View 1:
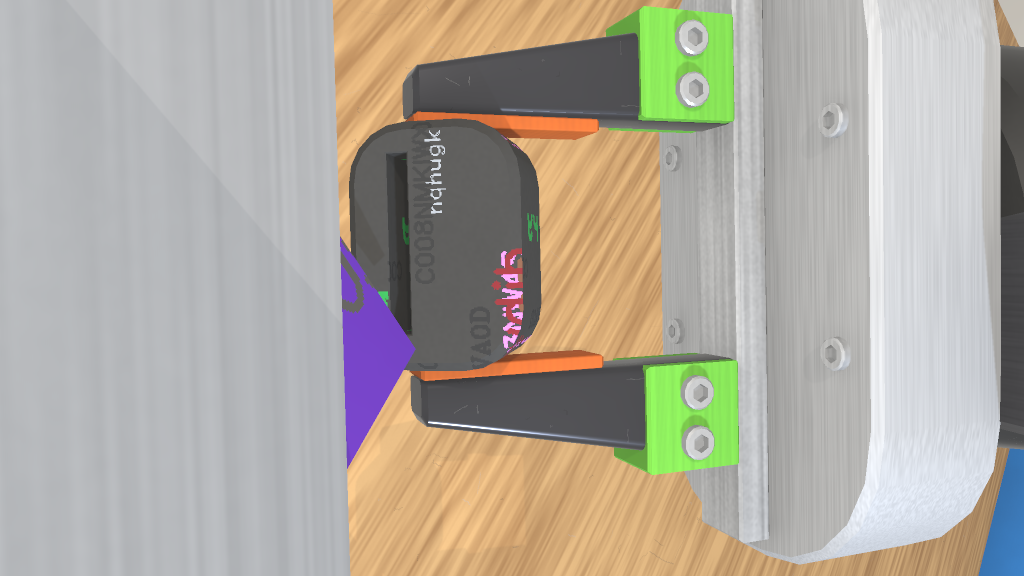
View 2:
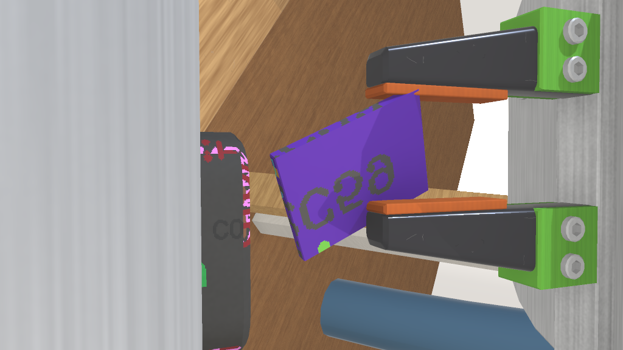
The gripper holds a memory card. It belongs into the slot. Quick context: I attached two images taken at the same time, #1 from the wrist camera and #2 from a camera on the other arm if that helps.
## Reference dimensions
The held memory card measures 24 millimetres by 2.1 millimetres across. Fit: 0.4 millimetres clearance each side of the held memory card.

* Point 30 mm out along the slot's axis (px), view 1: (301, 239)
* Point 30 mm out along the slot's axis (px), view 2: (382, 227)
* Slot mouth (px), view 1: (398, 244)
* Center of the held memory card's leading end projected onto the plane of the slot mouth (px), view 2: (226, 213)
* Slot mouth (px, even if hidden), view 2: (228, 236)
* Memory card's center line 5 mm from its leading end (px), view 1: (342, 292)
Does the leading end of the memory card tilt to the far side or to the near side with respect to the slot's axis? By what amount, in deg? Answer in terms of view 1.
Near side, 1 degree
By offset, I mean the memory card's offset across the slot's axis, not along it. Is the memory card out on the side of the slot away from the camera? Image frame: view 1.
Yes
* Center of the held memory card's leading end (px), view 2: (287, 211)
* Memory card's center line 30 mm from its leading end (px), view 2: (413, 144)
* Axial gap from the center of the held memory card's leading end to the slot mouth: 11.2 mm
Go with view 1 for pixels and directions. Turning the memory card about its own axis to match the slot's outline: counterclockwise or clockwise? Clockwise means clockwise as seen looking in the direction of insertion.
Clockwise
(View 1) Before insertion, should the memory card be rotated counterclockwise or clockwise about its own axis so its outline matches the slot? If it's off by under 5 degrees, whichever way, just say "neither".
Clockwise
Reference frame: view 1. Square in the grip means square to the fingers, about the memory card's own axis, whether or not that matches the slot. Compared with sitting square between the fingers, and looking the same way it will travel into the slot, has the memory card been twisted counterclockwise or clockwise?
counterclockwise
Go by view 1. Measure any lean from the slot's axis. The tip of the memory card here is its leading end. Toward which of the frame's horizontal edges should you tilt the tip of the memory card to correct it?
Toward the bottom edge
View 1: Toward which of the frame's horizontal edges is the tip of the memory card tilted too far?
Toward the top edge
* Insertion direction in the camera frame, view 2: [-0.94, 0.01, -0.35]
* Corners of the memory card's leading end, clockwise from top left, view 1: (295, 195), (309, 187), (416, 348), (402, 353)
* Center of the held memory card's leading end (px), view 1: (358, 274)
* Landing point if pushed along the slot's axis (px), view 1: (388, 272)
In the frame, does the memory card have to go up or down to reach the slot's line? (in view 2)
It has to go down in the frame.
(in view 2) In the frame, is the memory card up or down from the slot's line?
It's up from the line in the frame.
